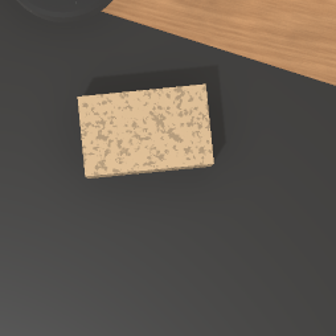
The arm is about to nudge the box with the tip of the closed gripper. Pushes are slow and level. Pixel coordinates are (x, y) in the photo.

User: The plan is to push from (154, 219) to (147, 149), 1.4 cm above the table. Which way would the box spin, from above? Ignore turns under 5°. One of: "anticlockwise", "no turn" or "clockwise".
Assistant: no turn

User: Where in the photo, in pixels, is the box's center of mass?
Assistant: (145, 132)
